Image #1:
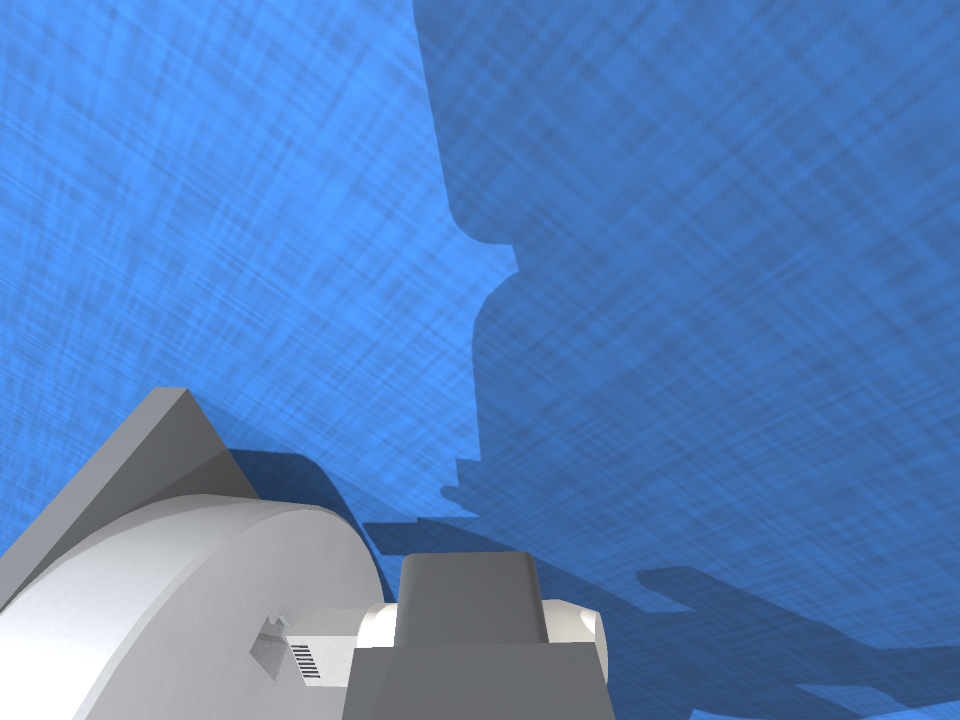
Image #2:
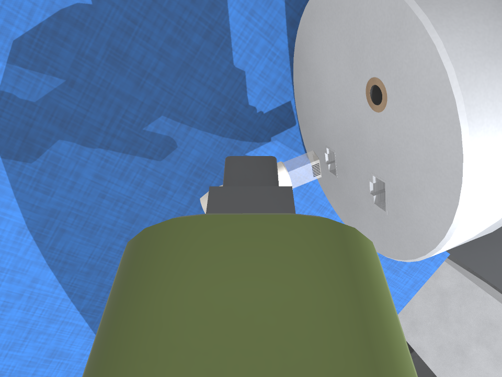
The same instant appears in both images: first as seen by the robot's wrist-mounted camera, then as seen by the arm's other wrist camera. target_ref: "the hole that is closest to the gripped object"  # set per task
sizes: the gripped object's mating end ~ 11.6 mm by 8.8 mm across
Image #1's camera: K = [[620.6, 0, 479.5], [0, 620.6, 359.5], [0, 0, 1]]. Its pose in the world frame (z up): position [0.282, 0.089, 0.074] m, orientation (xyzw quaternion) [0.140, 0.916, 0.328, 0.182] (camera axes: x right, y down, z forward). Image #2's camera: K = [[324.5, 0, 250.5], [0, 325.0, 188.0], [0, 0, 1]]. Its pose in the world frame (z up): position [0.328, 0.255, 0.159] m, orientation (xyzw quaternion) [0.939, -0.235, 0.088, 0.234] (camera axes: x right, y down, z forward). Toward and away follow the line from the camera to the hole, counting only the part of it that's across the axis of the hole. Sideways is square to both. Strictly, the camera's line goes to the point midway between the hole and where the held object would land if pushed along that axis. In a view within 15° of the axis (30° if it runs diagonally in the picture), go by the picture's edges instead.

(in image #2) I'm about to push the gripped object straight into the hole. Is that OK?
Not yet. Tilt the gripped object's rear end 3.7 degrees up in the image and 8.3 degrees towards the camera, pivoting on its leading end. Twist it 19.5 degrees counterclockwise, as seen from its rear end. Shift the gripped object 1.2 mm down in the image and 1.1 mm towards the camera. Then slide it straight in.
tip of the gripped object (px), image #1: x=304, y=647
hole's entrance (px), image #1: x=271, y=648
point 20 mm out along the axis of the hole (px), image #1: x=367, y=667
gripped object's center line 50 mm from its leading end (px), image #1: x=568, y=648
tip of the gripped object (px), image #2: x=317, y=163
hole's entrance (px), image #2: x=331, y=161
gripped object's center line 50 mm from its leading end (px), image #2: x=215, y=204
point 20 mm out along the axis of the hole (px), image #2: x=291, y=175
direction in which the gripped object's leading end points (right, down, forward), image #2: [0.93, -0.37, 0.01]
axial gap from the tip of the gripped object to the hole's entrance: 6.0 mm
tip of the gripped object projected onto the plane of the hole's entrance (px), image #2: x=329, y=159
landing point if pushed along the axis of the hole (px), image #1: x=276, y=642
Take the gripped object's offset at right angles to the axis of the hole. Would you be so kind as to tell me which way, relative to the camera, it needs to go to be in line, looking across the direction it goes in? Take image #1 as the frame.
Toward the camera
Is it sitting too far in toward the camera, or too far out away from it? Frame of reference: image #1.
Too far out away from it
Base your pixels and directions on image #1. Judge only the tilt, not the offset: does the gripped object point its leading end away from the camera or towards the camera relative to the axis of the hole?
away
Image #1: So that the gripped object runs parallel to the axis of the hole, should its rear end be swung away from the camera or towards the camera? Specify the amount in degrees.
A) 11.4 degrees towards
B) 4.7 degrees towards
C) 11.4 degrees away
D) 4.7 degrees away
D
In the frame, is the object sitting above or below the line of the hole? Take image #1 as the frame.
Above
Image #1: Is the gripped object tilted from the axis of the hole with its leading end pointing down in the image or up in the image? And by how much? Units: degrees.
down, 7.7 degrees
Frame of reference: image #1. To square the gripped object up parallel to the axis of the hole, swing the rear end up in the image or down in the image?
down
